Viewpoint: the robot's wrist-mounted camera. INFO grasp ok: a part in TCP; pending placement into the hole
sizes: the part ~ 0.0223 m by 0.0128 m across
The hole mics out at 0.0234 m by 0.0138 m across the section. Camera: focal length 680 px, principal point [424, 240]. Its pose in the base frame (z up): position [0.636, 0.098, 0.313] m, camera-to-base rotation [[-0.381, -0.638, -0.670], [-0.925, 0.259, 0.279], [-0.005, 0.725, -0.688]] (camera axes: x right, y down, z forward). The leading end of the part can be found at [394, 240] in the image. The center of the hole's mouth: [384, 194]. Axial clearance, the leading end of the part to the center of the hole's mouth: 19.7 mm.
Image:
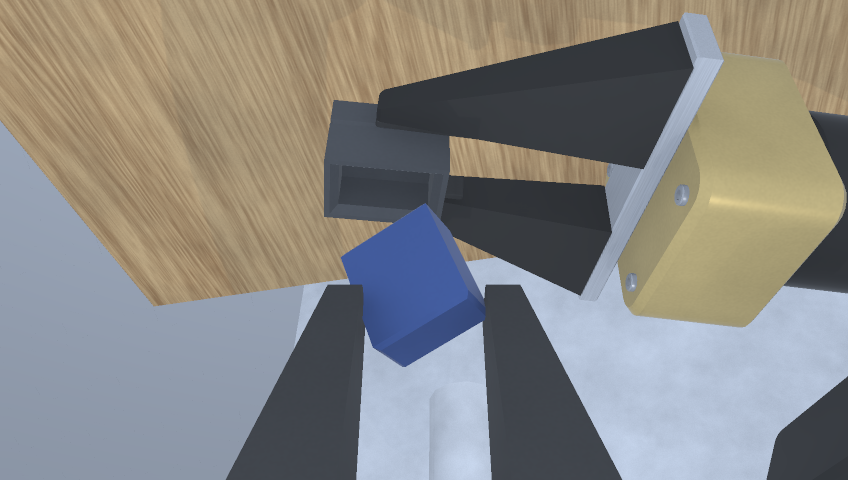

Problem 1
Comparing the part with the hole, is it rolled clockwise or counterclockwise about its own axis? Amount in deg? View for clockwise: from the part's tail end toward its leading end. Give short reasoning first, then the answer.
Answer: Across its leading end, its midline runs from [357, 263] to [432, 216]
Matched to the hole, that would run from [351, 248] to [436, 232]
So it's rolled about 34° counterclockwise
Answer: Counterclockwise, 34°
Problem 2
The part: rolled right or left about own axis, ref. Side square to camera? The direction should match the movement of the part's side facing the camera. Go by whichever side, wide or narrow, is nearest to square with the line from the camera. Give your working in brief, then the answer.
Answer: Across its leading end, its midline runs from [357, 263] to [432, 216]
Square to the camera, that would run from [353, 258] to [436, 222]
So it's rolled about 15° left
Answer: Left
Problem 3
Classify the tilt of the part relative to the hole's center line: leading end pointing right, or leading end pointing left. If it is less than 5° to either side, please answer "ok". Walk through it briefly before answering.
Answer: Leading end at [394, 240]
20 mm back along its center line: [424, 310]
If it were straight, that would be at [390, 314]
The difference has a component of 33.8 px right
At about 4.83 px/mm, that's 33.8 / 4.83 = 7.0 mm
Its tail end leans asin(7.0 / 20) = 20° that way, so its leading end points left
Answer: Left
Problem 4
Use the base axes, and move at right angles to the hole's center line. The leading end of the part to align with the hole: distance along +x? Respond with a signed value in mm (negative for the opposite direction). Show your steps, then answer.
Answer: Move right ≈ -3.1 mm, along [-0.45, -0.89, 0.00]
Move farther from the camera ≈ 6.0 mm, along [-0.89, 0.45, -0.06]
x: -3.1 × -0.45 + 6.0 × -0.89 = -3.9 mm
Answer: -3.9
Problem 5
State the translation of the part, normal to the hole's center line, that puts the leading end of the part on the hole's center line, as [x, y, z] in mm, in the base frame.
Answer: [-3.9, 5.5, -0.4]
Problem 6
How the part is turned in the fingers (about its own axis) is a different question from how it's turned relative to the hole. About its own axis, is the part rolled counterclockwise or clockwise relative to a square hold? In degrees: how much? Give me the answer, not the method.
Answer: Counterclockwise, 27°
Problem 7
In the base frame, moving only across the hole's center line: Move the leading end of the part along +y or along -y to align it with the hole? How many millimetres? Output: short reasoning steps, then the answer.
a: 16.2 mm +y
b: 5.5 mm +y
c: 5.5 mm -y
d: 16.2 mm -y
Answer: Move right ≈ -3.1 mm, along [-0.45, -0.89, 0.00]
Move farther from the camera ≈ 6.0 mm, along [-0.89, 0.45, -0.06]
y: -3.1 × -0.89 + 6.0 × 0.45 = 5.5 mm
Answer: b
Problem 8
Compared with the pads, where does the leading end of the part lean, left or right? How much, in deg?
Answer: Left, 20°
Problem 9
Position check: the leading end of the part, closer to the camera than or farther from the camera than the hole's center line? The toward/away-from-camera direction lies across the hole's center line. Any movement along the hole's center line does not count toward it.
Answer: Closer
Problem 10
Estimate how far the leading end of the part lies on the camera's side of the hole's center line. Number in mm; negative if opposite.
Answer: 6.0
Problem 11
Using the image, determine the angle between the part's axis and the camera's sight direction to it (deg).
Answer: 52°
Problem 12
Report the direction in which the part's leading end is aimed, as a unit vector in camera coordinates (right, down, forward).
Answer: [-0.34, -0.73, 0.60]
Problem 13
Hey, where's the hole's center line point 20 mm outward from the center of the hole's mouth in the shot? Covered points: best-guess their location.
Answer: [380, 257]
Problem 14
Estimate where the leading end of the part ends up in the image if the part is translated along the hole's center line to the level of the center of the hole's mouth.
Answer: [398, 178]
